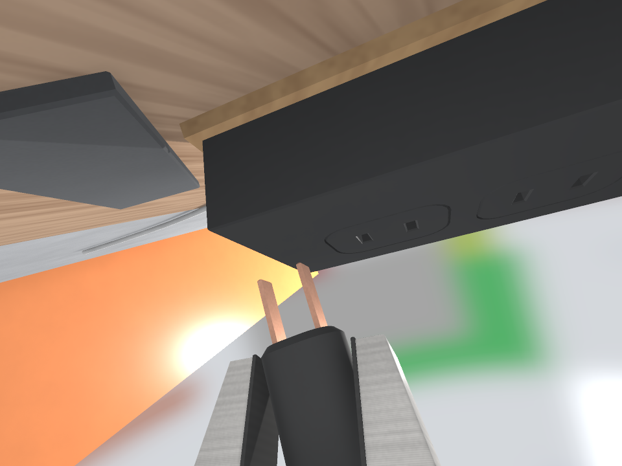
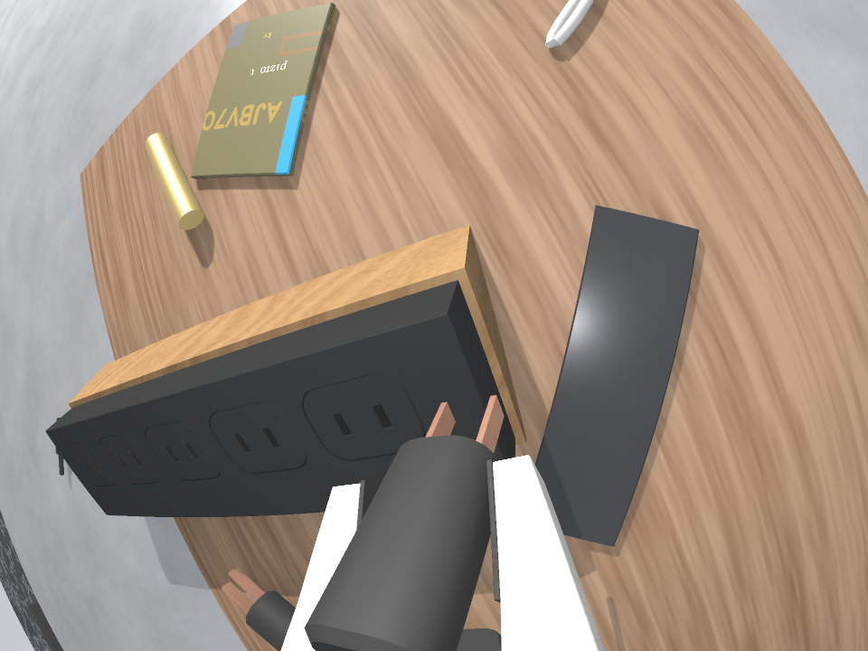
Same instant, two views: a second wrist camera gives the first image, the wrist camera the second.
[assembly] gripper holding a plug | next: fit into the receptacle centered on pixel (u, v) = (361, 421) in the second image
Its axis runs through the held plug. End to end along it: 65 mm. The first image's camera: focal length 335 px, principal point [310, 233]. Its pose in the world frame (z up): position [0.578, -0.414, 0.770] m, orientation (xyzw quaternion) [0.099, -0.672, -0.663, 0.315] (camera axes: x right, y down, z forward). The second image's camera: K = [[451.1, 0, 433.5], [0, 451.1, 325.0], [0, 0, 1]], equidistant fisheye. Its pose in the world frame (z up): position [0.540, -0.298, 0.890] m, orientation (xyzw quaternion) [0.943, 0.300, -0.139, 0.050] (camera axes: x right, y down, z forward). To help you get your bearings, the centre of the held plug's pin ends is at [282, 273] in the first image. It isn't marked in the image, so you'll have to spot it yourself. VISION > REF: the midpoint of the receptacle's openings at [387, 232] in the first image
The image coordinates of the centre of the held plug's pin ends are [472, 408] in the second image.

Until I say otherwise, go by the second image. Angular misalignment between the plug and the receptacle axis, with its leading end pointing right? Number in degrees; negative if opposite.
+6

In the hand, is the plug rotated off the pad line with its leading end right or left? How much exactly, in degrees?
right, 9 degrees

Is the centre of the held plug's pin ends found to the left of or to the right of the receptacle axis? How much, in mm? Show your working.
Leading end at [472, 408], receptacle at [361, 421]
Gap along the axis ≈ 3.9 mm
Pushed straight in, it lands at [474, 399]
Its miss has a component of 100.3 px right
Scale that way ≈ 3.88 px/mm
Offset = 100.3 / 3.88 = 25.9 mm
Final answer: right, 25.9 mm

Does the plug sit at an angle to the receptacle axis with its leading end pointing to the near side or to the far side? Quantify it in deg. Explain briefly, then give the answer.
Leading end at [472, 408]
50 mm back along its center line: [401, 590]
If it were straight, that would be at [443, 588]
The difference has a component of 17.1 px to the far side
At about 3.13 px/mm, that's 17.1 / 3.13 = 5.5 mm
Its rear end leans asin(5.5 / 50) = 6° that way, so its leading end points to the near side
Final answer: near side, 6 degrees

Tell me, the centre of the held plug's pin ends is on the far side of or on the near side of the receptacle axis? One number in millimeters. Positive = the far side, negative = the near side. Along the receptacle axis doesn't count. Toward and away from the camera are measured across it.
-18.4
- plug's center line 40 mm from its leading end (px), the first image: [325, 423]
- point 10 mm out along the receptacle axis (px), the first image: [397, 268]
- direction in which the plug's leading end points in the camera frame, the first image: [-0.29, -0.87, 0.40]
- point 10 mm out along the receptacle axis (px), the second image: [350, 444]
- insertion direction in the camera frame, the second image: [0.16, -0.42, 0.89]
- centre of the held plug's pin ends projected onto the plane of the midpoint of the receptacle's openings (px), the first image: [281, 260]
